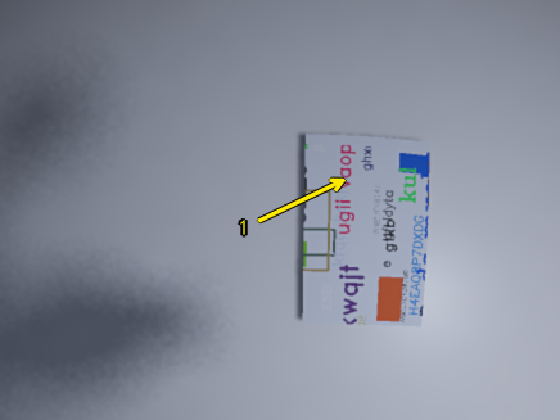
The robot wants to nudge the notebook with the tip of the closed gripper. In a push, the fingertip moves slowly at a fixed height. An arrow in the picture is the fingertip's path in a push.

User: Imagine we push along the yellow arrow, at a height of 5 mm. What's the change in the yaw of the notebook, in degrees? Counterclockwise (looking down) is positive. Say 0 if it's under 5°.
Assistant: -25
